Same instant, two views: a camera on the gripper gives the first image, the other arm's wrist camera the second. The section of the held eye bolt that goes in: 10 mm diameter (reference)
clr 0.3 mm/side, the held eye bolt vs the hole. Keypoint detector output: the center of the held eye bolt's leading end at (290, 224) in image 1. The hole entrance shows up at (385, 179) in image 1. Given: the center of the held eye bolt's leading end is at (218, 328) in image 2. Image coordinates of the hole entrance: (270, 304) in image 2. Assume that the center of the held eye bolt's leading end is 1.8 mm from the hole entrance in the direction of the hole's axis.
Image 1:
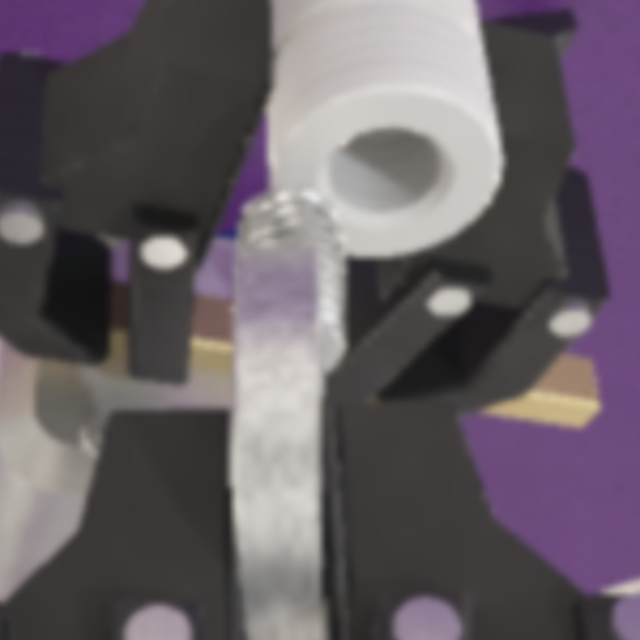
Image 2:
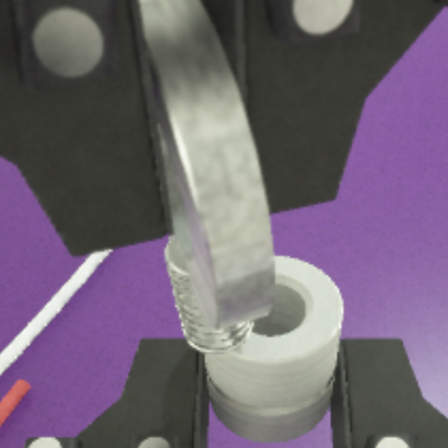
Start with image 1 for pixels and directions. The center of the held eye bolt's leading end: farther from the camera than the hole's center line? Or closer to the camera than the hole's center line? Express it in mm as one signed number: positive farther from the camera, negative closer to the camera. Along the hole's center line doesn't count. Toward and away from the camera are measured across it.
2.7
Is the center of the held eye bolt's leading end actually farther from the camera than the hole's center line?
yes
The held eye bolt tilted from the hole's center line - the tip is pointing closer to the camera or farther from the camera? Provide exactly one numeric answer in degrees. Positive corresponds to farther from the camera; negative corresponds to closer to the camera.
1
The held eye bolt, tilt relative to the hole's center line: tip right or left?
right
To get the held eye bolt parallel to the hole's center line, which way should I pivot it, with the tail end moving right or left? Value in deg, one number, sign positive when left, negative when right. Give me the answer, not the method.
-3
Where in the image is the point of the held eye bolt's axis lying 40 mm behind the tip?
(284, 597)
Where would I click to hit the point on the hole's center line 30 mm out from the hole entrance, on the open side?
(414, 445)
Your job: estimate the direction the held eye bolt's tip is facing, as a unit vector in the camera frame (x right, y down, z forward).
[0.03, -0.84, 0.54]
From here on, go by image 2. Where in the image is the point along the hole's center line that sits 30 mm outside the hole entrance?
(272, 120)
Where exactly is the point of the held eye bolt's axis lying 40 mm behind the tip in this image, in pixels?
(168, 44)
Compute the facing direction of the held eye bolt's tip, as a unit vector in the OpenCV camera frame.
[0.07, 0.57, 0.82]
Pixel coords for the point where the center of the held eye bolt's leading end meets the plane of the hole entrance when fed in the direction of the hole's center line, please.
(219, 336)
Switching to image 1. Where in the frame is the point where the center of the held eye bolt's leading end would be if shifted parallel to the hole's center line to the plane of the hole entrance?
(289, 210)
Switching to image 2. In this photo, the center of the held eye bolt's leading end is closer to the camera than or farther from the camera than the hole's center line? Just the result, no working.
closer
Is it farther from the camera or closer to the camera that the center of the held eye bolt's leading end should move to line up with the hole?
farther
